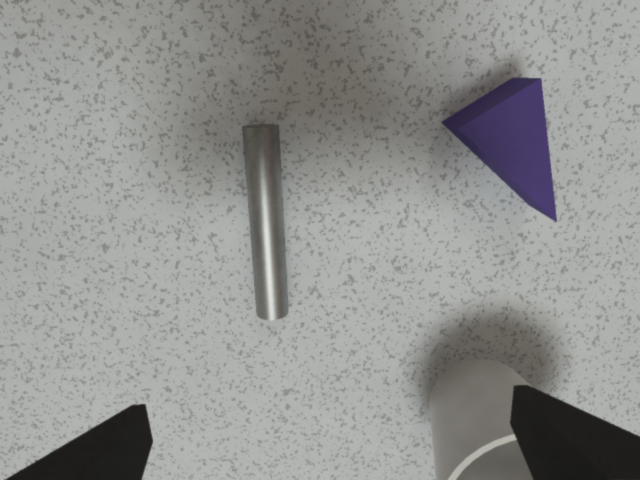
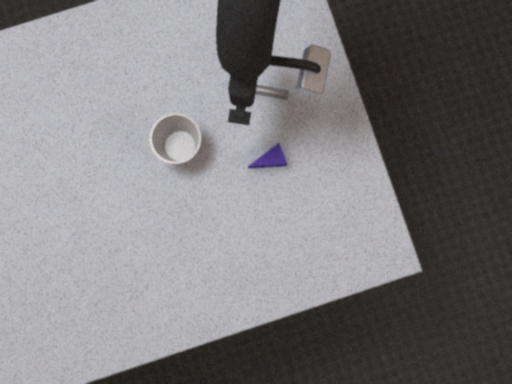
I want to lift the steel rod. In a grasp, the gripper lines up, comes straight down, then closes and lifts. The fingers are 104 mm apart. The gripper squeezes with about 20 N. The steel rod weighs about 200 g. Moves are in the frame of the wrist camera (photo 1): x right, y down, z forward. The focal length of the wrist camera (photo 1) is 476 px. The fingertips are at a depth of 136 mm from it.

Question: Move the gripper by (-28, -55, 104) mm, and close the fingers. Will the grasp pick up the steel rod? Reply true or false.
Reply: false

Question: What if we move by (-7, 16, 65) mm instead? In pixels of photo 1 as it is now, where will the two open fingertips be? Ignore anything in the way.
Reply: (188, 402) and (433, 389)

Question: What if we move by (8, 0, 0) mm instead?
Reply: (176, 423) and (539, 404)

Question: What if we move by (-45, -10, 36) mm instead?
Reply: (59, 358) and (346, 343)

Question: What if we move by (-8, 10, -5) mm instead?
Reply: (113, 464) and (487, 446)
